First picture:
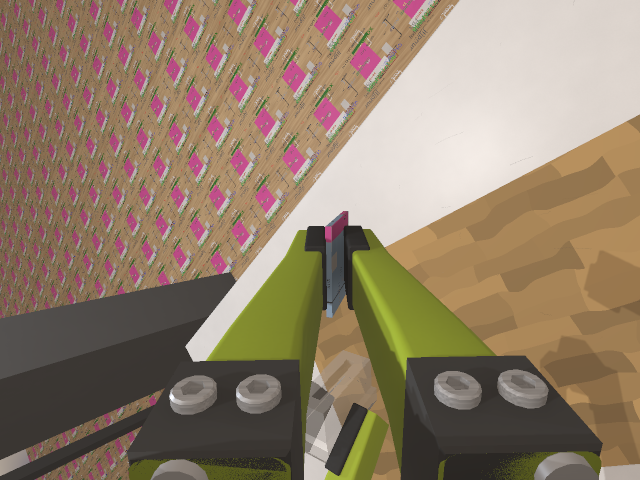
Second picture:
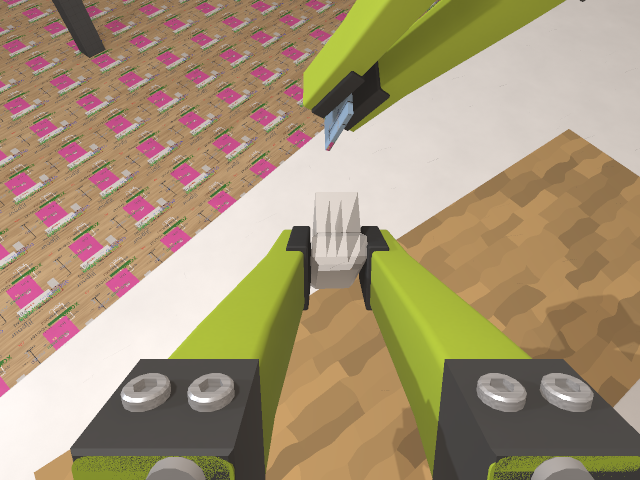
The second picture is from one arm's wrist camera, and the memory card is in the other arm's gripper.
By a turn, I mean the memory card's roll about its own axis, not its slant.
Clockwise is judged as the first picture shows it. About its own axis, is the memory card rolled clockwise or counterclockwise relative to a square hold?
clockwise
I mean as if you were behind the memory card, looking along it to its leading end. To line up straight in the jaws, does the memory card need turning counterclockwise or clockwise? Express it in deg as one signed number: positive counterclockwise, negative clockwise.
17
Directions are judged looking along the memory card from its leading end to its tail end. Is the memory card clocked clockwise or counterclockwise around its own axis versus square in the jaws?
counterclockwise
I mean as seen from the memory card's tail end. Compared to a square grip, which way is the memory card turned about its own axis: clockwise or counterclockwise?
clockwise
